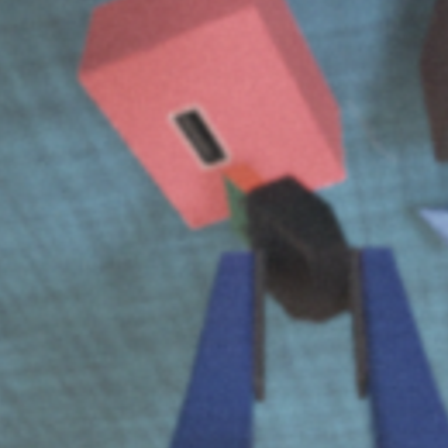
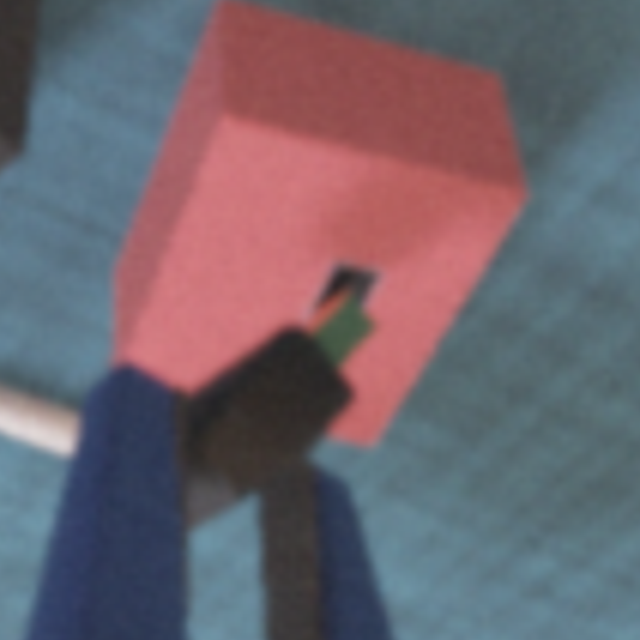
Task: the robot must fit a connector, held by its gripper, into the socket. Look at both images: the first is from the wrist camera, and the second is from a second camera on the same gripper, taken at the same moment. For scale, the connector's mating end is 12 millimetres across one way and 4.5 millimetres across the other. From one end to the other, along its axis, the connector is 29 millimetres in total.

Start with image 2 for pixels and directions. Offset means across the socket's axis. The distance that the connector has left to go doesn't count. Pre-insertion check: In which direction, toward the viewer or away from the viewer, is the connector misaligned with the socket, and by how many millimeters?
Toward the viewer, 7.2 mm
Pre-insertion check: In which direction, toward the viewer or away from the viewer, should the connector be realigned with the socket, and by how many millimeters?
Away from the viewer, 7.2 mm
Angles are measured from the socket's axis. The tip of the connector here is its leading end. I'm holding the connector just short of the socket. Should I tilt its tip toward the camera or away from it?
Toward the camera.
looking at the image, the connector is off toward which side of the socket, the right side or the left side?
the left side
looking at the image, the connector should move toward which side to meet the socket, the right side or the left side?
the right side
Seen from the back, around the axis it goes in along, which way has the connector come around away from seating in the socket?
Clockwise
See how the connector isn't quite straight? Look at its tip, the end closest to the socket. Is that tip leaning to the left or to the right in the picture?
Right
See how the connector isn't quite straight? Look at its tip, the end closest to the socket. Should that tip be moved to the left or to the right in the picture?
Left
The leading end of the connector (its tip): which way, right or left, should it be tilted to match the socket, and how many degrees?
Left, 28.8°
